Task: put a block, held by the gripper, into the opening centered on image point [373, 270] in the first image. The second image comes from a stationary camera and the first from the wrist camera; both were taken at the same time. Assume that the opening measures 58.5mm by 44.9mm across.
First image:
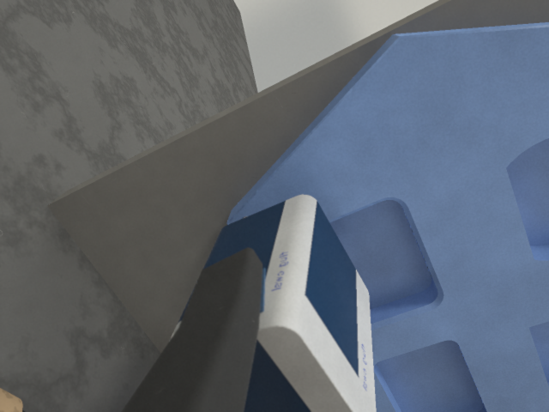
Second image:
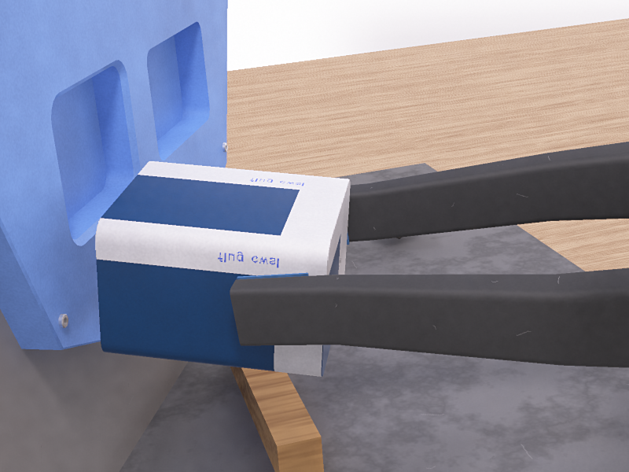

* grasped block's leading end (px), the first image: [295, 265]
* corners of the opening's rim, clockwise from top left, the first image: [299, 237], [398, 196], [443, 302], [351, 333]
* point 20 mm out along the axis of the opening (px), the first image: [380, 298]
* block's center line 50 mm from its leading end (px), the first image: [278, 366]
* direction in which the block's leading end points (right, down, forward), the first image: [0.15, -0.50, 0.85]
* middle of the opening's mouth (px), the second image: [100, 148]
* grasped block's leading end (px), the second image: [128, 252]
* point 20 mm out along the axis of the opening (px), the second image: [158, 148]
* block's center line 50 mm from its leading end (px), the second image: [286, 268]
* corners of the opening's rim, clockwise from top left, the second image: [51, 104], [123, 62], [140, 184], [75, 245]
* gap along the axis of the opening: 15.6 mm
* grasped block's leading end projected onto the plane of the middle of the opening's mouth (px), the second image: [81, 251]
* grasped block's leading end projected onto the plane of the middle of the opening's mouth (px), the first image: [296, 246]
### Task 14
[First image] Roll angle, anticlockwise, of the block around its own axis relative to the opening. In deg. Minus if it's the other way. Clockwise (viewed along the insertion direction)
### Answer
+2
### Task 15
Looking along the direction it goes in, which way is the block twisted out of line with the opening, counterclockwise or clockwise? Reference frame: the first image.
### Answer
It's twisted 2° counterclockwise out of line.
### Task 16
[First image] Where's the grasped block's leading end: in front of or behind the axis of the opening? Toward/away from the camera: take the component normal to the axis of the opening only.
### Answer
in front
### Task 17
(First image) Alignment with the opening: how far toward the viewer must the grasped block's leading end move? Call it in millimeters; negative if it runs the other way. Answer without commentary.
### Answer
-16.7
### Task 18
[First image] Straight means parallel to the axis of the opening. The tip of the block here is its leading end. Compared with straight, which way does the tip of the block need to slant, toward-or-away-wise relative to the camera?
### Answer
Away from the camera
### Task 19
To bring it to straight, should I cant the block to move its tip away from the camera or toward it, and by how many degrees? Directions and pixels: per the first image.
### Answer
Tip away from the camera, 5°
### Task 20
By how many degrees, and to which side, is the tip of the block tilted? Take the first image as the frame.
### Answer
6° to the right
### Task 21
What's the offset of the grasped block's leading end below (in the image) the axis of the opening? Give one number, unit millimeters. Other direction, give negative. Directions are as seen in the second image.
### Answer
+33.0
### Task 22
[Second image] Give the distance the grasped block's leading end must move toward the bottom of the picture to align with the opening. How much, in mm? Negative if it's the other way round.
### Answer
-33.0
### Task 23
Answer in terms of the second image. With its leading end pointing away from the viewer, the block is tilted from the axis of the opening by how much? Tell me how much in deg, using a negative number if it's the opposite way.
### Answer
-5
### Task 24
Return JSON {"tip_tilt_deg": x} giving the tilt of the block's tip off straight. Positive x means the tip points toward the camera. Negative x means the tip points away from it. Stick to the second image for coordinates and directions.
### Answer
{"tip_tilt_deg": 5}
